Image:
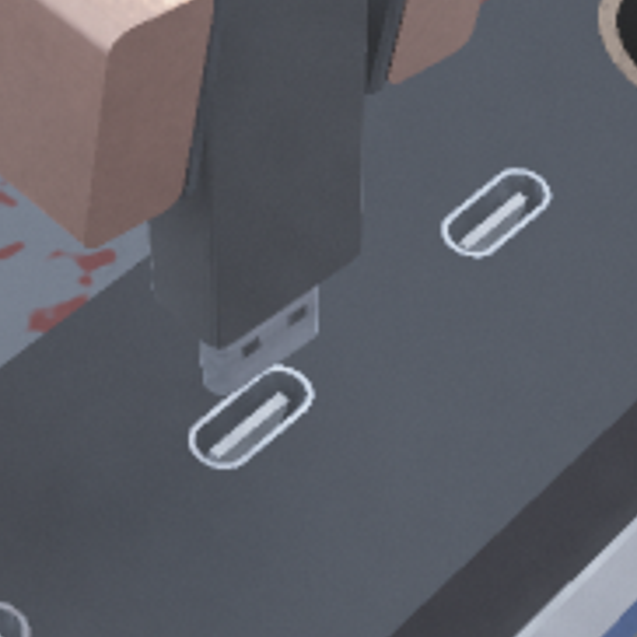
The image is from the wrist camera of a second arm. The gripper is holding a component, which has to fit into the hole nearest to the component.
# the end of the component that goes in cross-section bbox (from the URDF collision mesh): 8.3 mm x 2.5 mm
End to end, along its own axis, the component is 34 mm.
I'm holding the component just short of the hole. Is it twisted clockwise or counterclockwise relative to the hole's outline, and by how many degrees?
Clockwise, 8 degrees.
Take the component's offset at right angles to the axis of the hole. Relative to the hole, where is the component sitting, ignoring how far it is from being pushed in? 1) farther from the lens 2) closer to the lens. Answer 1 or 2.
2
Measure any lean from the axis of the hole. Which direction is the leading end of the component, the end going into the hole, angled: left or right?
right
